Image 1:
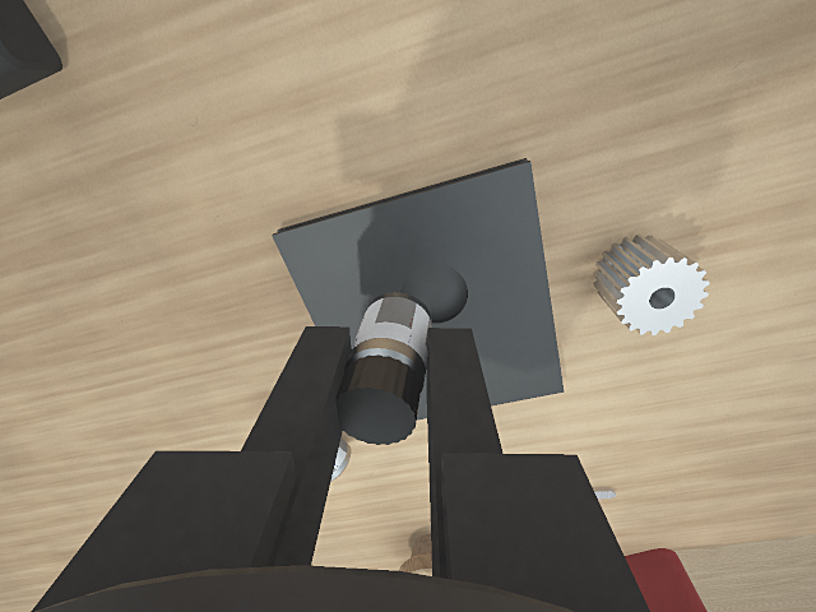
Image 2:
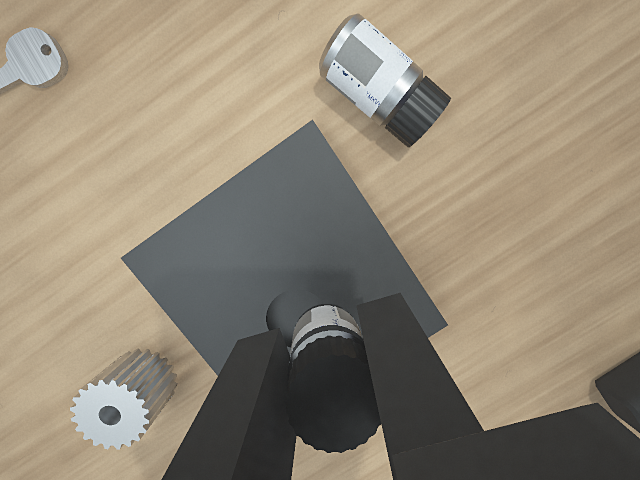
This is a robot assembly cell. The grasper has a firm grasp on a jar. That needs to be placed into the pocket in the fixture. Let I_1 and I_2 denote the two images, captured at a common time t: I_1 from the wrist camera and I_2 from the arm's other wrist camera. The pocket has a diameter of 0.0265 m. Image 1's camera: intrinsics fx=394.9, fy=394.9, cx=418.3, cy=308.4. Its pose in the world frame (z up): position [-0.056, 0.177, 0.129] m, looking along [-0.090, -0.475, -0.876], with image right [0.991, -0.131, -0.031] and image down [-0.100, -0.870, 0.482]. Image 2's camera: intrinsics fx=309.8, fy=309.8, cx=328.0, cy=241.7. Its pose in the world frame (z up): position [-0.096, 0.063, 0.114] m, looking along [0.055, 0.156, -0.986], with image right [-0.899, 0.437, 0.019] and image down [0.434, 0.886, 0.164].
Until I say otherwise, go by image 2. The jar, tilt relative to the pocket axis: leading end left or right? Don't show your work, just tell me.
left
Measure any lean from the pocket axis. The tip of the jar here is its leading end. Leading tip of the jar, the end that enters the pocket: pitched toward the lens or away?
Away
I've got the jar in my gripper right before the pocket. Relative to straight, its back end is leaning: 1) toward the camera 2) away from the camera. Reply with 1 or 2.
1
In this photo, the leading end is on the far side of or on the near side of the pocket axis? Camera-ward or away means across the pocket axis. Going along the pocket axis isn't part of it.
near side
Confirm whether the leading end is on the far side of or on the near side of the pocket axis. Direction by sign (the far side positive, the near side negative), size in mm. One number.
-4.0
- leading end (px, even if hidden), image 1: (399, 317)
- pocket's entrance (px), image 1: (434, 294)
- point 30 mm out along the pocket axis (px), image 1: (434, 335)
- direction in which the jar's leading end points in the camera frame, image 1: [0.11, -0.56, 0.82]
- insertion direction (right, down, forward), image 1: [0.03, -0.48, 0.88]
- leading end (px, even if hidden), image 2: (325, 334)
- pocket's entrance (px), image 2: (297, 319)
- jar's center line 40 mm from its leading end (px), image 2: (335, 392)
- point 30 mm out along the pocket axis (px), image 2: (289, 356)
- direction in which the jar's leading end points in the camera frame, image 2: [-0.06, -0.05, 1.00]
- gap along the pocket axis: 20.1 mm
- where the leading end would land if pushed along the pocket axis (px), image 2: (325, 312)
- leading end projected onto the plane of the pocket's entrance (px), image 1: (403, 291)
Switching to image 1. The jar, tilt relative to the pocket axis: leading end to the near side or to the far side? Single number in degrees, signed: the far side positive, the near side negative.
-6
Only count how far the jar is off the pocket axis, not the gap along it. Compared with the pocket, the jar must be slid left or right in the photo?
Right
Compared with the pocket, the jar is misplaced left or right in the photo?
Left
